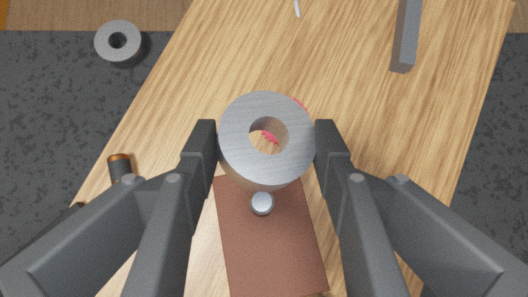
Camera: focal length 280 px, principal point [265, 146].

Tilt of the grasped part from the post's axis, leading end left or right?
Left

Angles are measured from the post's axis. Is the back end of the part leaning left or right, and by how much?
Right, 13°

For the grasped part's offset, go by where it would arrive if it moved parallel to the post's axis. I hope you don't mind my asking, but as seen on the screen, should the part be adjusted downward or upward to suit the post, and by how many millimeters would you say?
Downward, 19.9 mm

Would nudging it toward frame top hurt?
Yes
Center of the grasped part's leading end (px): [261, 147]
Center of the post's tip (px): [261, 201]
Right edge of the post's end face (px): [271, 201]
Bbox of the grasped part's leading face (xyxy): [215, 106, 303, 192]
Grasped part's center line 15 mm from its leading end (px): [267, 137]
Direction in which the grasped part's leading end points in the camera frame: [-0.23, 0.33, 0.92]
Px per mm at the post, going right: 1.3
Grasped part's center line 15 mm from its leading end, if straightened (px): [261, 137]
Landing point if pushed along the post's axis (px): [261, 175]
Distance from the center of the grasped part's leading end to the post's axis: 19.9 mm
